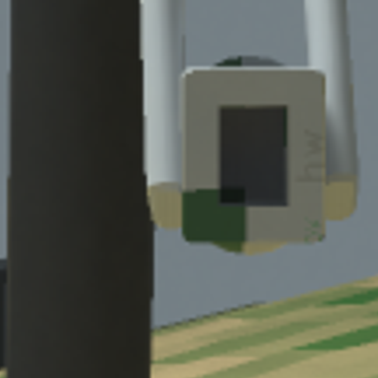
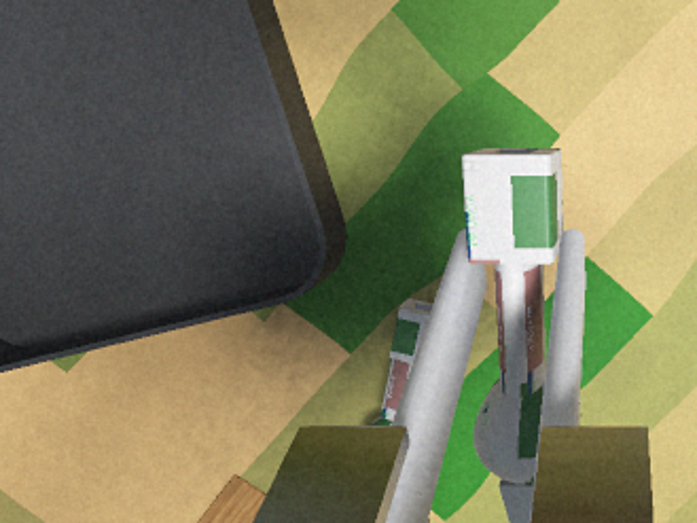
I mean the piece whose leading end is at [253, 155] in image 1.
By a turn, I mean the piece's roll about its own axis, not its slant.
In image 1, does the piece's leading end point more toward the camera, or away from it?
toward
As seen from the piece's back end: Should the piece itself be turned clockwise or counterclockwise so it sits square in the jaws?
clockwise
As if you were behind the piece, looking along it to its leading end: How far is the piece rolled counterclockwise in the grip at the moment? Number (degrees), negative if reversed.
2
